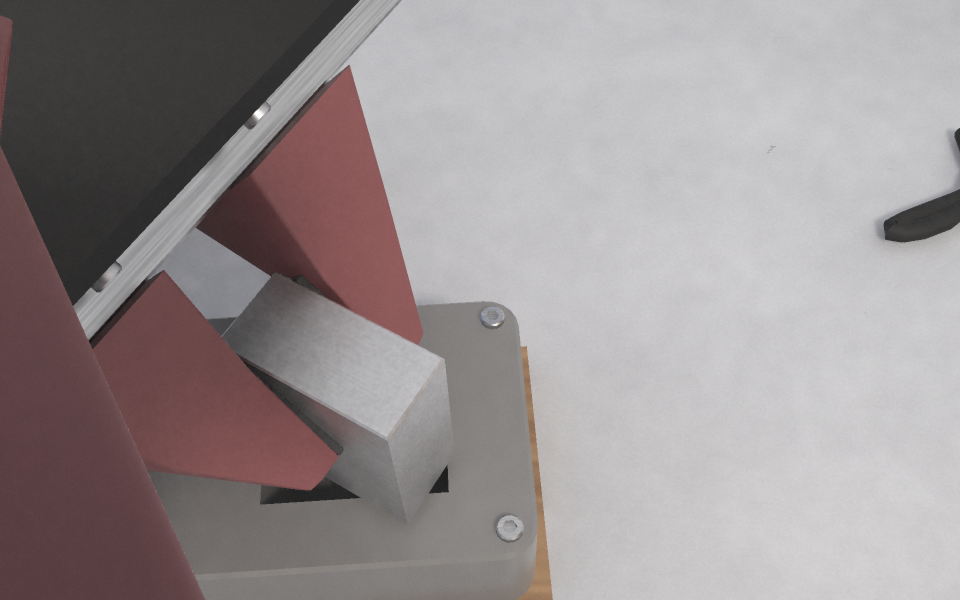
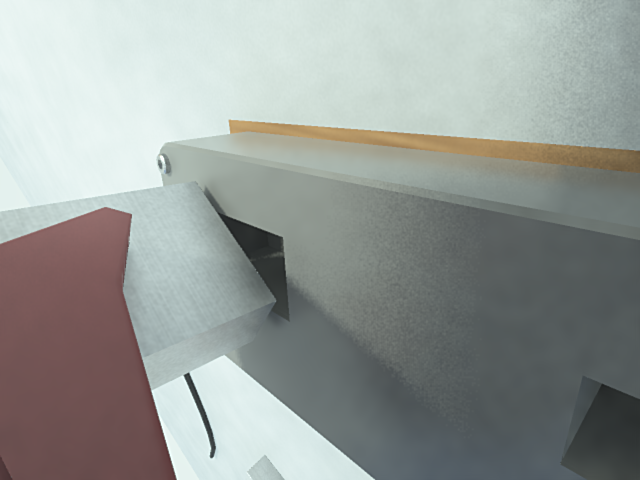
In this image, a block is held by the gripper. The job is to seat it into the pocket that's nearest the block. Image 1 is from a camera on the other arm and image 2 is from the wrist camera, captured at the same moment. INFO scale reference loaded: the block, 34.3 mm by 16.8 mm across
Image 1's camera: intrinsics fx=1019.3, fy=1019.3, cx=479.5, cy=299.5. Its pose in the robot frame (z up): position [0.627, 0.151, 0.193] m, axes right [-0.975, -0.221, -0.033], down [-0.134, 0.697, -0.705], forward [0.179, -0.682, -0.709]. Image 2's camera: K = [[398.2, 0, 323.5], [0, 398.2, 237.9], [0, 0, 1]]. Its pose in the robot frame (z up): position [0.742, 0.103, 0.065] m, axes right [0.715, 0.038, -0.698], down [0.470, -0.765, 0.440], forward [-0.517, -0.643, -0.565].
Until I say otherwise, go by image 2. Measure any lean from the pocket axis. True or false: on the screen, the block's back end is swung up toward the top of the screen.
True

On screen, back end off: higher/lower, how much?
Higher, 2.5°

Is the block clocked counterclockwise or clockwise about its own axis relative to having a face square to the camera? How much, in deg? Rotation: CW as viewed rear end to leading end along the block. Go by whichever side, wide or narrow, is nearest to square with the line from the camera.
30.5° counterclockwise

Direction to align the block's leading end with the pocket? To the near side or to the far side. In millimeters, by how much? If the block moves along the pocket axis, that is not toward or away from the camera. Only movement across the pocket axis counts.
0.9 mm to the near side

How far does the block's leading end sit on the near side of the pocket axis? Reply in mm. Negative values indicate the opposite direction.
-0.9

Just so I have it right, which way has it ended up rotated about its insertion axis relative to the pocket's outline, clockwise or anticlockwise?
Clockwise

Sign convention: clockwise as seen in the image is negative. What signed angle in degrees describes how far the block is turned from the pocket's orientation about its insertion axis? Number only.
-34.4

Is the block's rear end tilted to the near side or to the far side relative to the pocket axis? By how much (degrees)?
1.3° to the near side
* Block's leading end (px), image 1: (357, 447)
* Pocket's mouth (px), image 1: (354, 454)
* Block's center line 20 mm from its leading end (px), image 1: (343, 401)
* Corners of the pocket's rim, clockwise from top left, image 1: (265, 418), (444, 406), (448, 492), (259, 504)
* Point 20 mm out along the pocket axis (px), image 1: (341, 405)
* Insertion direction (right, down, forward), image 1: [0.02, 0.57, 0.82]
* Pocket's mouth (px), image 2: (235, 256)
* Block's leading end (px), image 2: (225, 260)
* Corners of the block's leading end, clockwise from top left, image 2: (196, 180), (277, 299), (254, 340), (184, 229)
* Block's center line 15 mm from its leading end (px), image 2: (159, 280)
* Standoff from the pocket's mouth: 2.3 mm
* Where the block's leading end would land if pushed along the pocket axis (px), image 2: (234, 256)
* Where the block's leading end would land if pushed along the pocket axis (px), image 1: (359, 452)

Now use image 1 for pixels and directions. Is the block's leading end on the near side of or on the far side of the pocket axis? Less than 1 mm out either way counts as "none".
none
